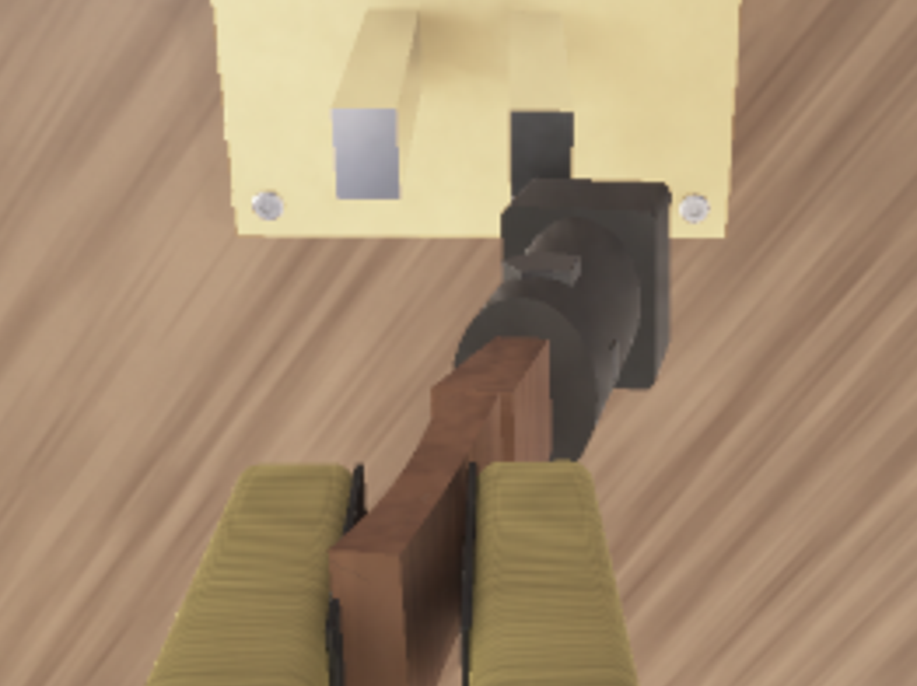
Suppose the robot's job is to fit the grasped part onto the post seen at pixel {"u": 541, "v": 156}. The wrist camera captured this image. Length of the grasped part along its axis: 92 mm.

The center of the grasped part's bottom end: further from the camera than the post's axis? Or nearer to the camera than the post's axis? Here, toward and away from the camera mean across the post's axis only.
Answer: Further
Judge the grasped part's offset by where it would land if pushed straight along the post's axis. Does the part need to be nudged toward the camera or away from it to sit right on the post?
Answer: Toward it
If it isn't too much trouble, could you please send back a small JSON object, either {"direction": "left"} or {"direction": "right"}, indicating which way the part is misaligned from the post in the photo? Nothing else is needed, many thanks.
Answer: {"direction": "right"}
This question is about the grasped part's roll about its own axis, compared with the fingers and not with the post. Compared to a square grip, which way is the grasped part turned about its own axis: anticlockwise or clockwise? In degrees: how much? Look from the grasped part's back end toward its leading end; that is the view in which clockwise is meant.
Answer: 1° anticlockwise
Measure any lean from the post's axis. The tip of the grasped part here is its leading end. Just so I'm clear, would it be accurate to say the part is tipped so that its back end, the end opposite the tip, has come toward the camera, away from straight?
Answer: Yes
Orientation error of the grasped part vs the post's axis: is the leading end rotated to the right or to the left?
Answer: Right
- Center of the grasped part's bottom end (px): (600,264)
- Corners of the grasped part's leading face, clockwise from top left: (527,176), (671,181), (670,349), (532,342)
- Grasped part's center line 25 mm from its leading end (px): (562,329)
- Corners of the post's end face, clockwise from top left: (509,110), (573,111), (572,200), (510,200)
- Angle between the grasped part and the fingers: 14°
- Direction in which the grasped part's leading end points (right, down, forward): [0.13, -0.38, 0.92]
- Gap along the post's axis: 4.2 mm
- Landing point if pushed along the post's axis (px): (598,251)
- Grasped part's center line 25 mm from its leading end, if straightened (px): (611,353)
